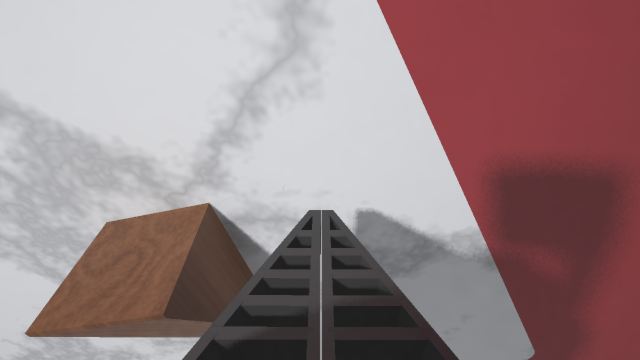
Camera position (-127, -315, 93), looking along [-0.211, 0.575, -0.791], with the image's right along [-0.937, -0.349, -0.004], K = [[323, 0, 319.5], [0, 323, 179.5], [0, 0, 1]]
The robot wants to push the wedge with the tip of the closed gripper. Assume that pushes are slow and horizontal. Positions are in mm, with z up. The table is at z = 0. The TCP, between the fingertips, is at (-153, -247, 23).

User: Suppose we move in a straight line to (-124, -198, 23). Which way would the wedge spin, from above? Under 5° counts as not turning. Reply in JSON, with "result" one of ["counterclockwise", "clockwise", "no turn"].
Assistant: {"result": "no turn"}
